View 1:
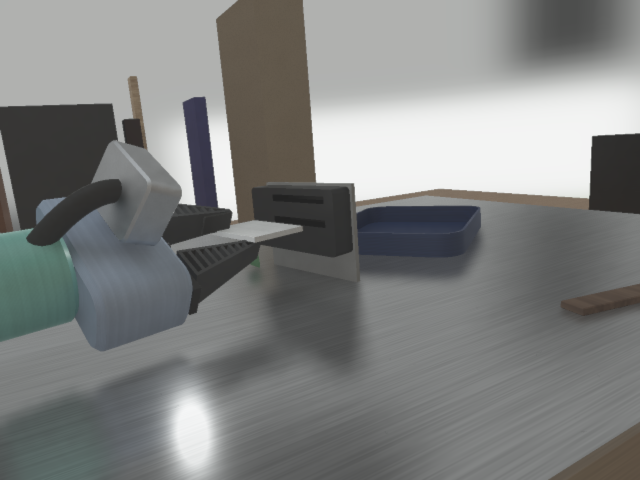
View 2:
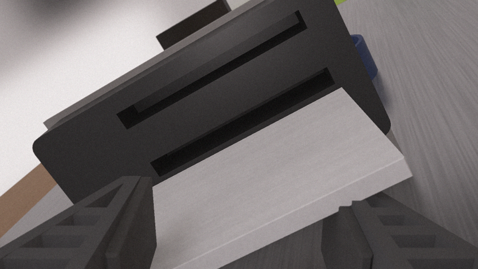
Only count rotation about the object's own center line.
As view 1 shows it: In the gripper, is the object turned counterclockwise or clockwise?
Counterclockwise

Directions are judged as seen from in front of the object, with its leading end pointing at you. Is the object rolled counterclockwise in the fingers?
No

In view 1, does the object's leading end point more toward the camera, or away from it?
Away

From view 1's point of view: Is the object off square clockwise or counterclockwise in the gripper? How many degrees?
Counterclockwise, 29°
